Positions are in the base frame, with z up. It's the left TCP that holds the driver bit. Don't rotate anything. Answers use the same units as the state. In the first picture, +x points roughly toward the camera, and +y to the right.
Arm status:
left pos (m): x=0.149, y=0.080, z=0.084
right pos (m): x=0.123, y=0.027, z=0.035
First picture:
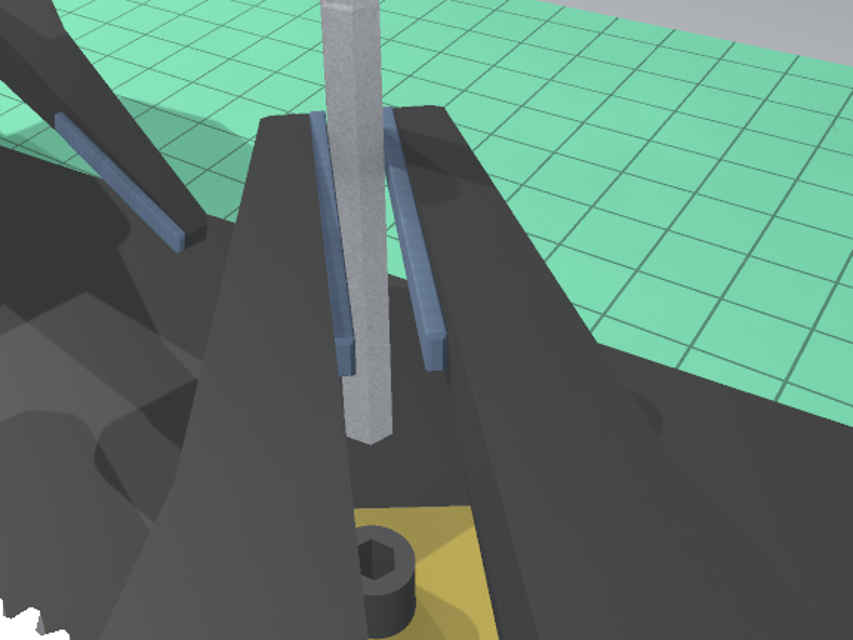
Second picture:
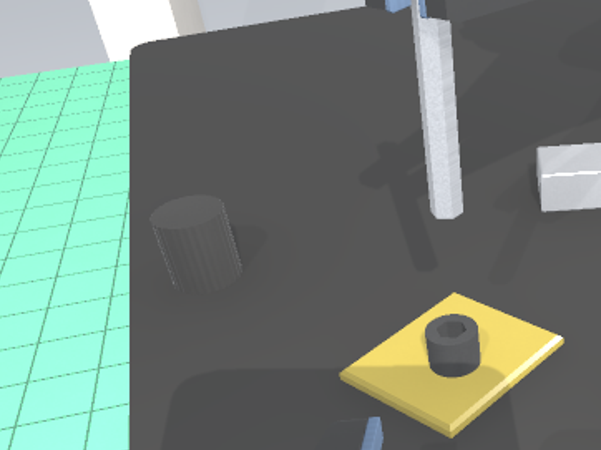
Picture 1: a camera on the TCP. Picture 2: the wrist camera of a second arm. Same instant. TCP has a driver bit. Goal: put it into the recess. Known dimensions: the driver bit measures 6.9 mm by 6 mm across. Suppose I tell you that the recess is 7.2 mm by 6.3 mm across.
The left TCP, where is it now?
x=0.149, y=0.080, z=0.084
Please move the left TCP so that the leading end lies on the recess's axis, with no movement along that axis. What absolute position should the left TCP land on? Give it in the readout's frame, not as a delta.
x=0.146, y=0.080, z=0.084
